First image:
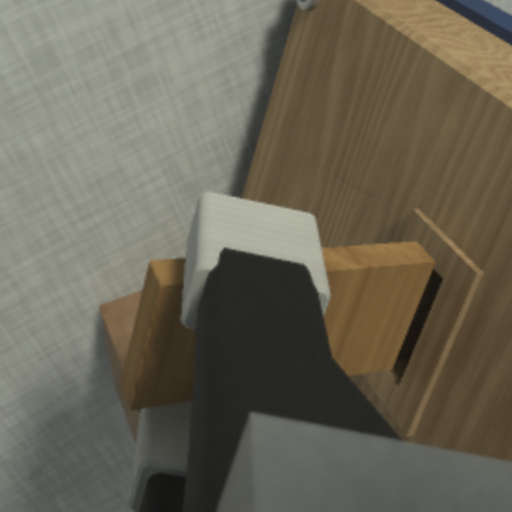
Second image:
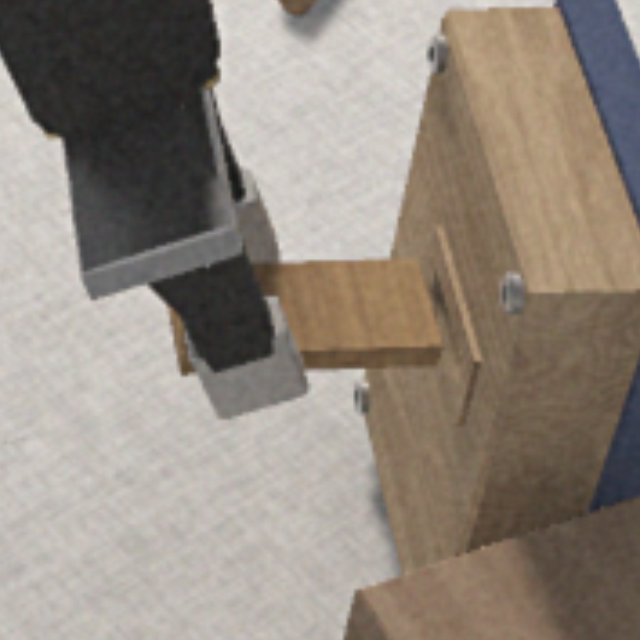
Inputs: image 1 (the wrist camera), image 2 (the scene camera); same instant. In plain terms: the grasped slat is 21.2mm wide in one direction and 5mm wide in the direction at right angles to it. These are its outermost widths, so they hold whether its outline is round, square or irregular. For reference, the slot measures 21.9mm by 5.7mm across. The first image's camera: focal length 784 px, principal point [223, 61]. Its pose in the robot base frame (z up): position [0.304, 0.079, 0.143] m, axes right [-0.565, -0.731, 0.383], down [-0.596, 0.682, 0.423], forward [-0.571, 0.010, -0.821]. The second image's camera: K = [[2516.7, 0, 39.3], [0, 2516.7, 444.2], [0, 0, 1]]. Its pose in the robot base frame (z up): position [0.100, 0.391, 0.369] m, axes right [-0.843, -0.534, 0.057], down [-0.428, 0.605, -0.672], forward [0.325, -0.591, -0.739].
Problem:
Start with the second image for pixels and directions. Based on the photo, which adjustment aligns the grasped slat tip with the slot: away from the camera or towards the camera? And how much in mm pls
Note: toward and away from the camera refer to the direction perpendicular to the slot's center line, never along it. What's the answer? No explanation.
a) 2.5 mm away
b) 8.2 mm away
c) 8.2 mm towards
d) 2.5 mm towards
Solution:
d
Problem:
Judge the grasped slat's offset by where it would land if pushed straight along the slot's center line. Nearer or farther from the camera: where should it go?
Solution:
nearer
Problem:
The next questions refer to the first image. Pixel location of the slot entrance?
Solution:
[409, 322]
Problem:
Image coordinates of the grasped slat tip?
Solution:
[405, 306]
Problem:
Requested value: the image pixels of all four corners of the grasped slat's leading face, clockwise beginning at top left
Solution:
[417, 241], [436, 261], [393, 368], [376, 346]
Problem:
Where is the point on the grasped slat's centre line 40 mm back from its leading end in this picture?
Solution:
[170, 333]
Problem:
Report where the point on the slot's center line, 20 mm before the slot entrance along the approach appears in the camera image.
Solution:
[304, 334]
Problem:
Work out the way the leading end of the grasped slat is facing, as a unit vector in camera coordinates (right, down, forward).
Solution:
[0.90, 0.05, 0.44]
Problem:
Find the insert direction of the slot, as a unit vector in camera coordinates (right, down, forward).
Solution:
[0.89, 0.05, 0.45]
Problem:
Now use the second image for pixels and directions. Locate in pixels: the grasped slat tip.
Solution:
[428, 311]
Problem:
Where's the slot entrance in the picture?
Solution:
[446, 325]
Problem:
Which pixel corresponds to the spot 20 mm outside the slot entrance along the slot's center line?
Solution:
[331, 328]
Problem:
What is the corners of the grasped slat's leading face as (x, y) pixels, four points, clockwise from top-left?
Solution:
[418, 257], [443, 345], [438, 366], [413, 278]
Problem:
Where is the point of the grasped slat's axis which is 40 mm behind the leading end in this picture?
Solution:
[198, 319]
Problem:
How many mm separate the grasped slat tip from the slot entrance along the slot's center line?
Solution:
2.4 mm
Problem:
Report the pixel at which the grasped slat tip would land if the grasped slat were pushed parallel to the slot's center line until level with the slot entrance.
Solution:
[442, 310]
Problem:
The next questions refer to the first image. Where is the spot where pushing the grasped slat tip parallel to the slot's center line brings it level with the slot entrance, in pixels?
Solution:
[417, 304]
